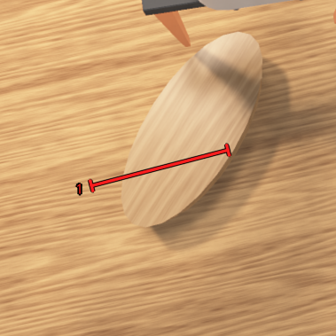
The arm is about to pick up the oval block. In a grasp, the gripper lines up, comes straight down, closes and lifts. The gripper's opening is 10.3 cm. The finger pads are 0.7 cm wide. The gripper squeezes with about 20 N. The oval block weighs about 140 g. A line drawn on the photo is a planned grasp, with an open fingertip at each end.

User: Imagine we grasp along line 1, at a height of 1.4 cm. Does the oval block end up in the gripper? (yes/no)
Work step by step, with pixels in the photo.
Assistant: Open fingertips: (91, 185) and (227, 150)
Way in: a finger hits the oval block at (228, 143).
Answer: no
